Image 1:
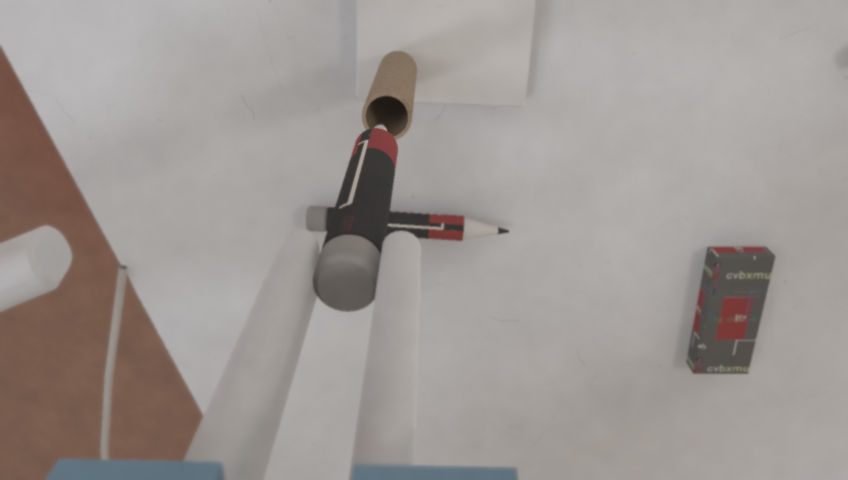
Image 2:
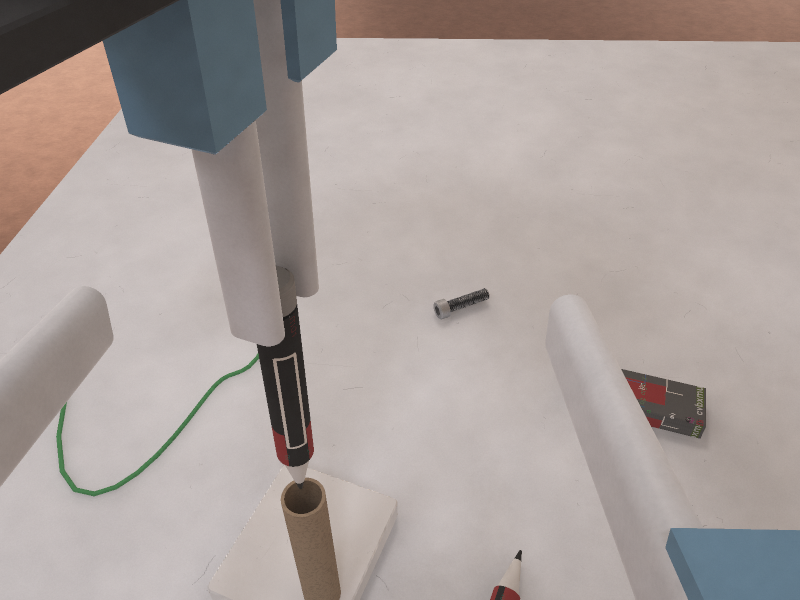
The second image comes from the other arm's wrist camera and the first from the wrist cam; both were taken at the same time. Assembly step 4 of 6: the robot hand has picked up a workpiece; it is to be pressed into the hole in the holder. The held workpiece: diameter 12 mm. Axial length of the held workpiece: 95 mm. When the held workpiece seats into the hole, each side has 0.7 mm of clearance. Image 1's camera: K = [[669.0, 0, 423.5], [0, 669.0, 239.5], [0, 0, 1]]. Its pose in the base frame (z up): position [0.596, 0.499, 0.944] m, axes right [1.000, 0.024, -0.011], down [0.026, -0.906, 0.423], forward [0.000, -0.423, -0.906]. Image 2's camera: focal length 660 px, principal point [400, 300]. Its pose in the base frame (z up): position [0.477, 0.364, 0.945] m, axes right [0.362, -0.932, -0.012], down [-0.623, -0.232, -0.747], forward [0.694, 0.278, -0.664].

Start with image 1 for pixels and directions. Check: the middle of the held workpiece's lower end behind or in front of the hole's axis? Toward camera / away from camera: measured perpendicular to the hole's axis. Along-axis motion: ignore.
behind
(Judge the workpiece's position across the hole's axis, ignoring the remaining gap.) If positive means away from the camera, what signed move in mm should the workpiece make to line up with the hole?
-1 mm
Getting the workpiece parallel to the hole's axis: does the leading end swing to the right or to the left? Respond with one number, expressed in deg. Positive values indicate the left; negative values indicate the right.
0
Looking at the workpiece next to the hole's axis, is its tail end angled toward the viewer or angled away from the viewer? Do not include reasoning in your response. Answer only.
away
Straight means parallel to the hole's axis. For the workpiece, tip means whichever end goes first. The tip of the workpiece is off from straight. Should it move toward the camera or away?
away
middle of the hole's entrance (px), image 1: [386, 116]
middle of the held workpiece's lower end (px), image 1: [381, 125]
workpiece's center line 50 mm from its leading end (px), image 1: [367, 188]
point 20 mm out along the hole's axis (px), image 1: [382, 134]
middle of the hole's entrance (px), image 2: [303, 496]
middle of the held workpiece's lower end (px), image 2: [300, 487]
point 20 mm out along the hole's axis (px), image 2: [296, 464]
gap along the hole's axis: 8 mm
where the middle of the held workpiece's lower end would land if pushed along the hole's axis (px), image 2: [303, 500]
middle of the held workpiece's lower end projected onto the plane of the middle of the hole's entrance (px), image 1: [383, 118]
